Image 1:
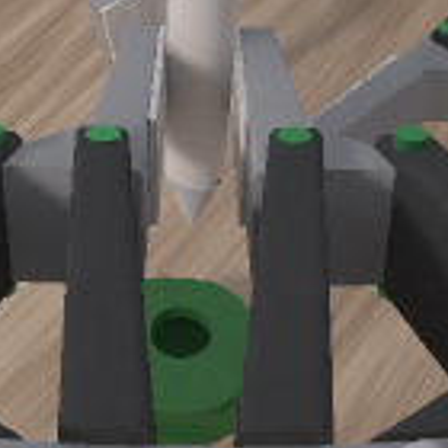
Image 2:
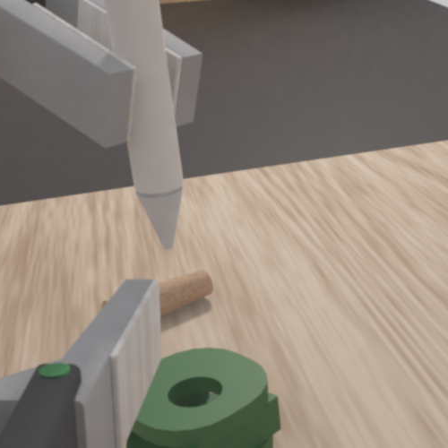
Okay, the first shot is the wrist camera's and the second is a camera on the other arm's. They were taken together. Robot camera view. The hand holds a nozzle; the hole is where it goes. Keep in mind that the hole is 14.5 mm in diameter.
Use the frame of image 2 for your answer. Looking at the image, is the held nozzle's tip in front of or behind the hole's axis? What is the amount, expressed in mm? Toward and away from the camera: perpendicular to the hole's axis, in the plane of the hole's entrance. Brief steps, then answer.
Image 2: leading end at [168, 247], hole at [195, 391]
Image 1: leading end at [191, 221], hole at [180, 331]
Let g be the gap along the axis, d the offset away from image 2's camera, and s the offset to the right in image 2
s ≈ -1.6 mm
In image 2 it looks 34.9 mm out along the axis: 0.85 g + 0.53 d = 34.9
In image 1 it looks 22.4 mm out along the axis: 0.52 g - 0.66 d + 0.54 s = 22.4
Solving: g = 42.3 mm, d = -1.9 mm
=> in front, 1.9 mm
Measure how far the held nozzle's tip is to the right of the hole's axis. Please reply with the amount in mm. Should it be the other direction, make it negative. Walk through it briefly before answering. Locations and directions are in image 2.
Leading end at [168, 247], hole at [195, 391]
Gap along the axis ≈ 42.2 mm
Pushed straight in, it lands at [189, 396]
Its miss has a component of 6.2 px to the left
Scale that way ≈ 3.87 px/mm
Offset = 6.2 / 3.87 = 1.6 mm
=> -1.6
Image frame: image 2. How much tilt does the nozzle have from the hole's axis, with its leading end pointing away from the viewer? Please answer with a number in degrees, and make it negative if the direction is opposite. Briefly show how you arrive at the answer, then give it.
If it were straight, the nozzle would be seen about 68° from end-on
It's seen about 66° from end-on
Its top leans 68 - 66 = 2° toward the viewer, so its leading end points away from the viewer
=> +2
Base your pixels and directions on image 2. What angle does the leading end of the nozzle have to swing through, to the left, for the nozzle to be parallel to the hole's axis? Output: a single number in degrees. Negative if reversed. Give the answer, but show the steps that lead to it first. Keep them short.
Leading end at [168, 247]
50 mm back along its center line: [137, 42]
If it were straight, that would be at [138, 40]
The difference has a component of 1.0 px to the left
At about 4.6 px/mm, that's 1.0 / 4.6 = 0.2 mm
Its top leans asin(0.2 / 50) = 0° that way
=> 0
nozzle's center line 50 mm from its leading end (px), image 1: [202, 29]
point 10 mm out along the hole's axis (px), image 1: [180, 309]
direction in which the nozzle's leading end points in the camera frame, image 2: [0.07, 0.92, 0.38]
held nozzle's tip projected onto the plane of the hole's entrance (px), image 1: [191, 329]
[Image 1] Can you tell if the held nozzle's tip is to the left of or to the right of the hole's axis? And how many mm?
right, 2.5 mm
